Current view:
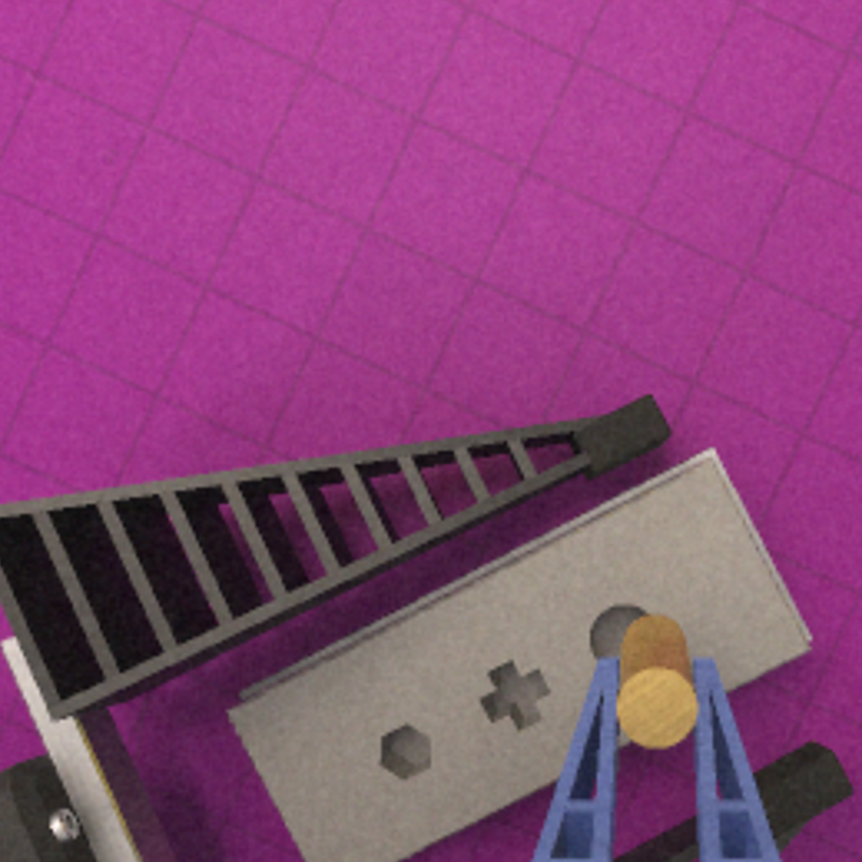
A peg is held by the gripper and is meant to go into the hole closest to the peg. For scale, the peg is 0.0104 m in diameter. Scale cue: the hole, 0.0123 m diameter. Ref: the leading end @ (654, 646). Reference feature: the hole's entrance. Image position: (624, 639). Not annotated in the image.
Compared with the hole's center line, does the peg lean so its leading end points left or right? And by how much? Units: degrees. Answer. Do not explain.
0.9° left
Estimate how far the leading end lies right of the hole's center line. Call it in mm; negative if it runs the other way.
5.3
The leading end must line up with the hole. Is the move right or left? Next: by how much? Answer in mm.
5.3 mm left
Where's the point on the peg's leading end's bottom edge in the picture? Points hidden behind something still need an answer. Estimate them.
(654, 678)
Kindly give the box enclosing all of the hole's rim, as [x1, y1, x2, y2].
[589, 604, 659, 674]
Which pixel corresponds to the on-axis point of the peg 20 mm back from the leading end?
(655, 676)
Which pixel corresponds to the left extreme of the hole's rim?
(589, 639)
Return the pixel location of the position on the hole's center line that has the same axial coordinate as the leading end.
(621, 658)
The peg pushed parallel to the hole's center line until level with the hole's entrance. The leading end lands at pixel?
(654, 627)
